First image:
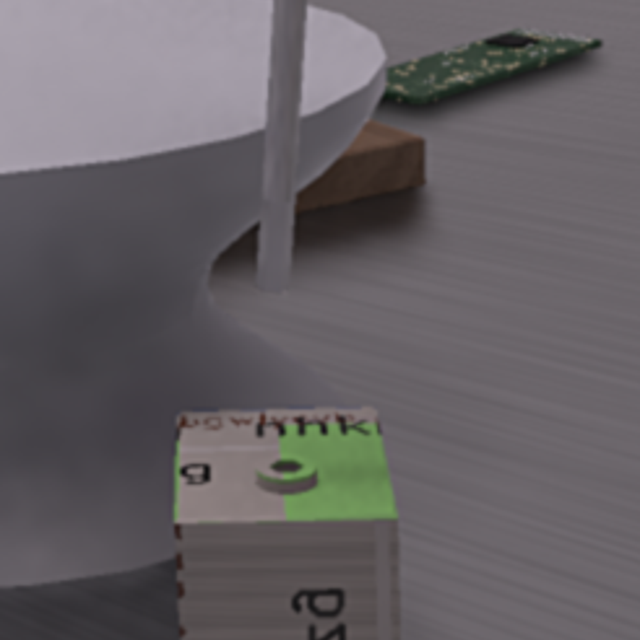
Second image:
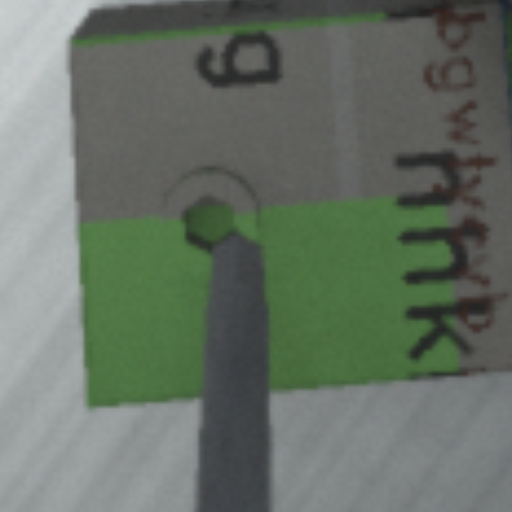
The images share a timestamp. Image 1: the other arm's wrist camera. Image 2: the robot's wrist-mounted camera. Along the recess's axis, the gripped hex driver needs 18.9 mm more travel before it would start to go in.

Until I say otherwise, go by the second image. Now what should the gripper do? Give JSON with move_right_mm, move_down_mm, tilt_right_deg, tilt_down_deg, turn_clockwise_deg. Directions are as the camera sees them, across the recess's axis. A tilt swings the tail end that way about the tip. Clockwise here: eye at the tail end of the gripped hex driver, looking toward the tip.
{"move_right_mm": -2.4, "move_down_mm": 0.9, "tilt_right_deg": -1, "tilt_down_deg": -5, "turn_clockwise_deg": -3}
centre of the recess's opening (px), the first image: (286, 466)
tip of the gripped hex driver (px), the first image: (272, 289)
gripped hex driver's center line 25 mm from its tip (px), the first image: (286, 56)
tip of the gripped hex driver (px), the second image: (238, 261)
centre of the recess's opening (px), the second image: (209, 224)
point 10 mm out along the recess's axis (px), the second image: (203, 251)
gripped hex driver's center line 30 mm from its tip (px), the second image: (234, 433)
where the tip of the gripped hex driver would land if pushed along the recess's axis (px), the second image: (246, 208)
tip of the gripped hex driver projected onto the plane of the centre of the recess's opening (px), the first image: (278, 457)

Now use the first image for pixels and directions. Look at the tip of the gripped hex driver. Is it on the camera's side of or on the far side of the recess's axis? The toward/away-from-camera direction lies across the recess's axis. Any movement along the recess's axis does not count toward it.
far side

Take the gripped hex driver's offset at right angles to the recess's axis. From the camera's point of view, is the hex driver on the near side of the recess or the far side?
The far side.

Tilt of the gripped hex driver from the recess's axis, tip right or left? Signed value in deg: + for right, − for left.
-5.4
